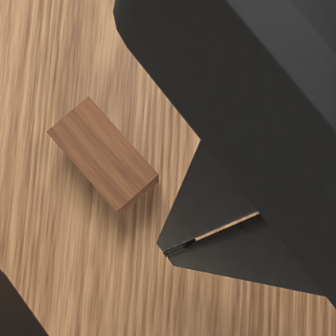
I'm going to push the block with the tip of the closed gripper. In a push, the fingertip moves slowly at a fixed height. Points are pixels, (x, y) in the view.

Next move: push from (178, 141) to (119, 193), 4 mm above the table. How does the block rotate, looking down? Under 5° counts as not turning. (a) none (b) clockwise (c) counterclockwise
b
